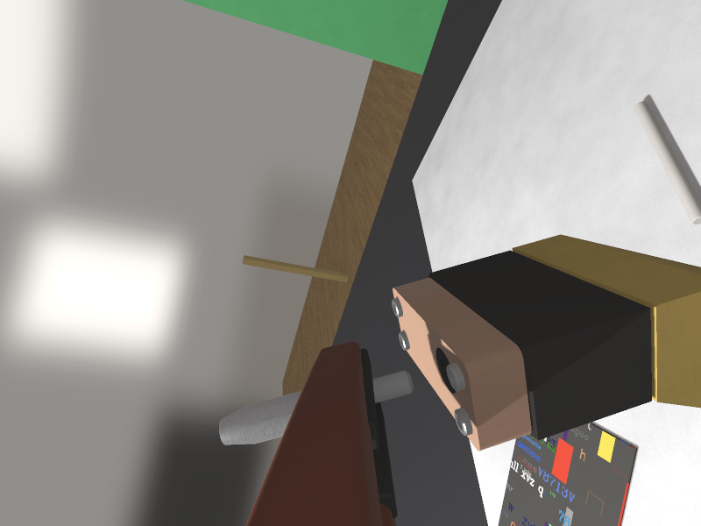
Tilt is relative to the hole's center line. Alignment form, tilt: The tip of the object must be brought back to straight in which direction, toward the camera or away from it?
The tip must be brought back 5° away from the camera.
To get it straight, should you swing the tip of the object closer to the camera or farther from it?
farther
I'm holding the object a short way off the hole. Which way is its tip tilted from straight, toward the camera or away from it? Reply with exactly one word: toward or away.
toward
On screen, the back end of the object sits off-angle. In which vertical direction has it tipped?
Up
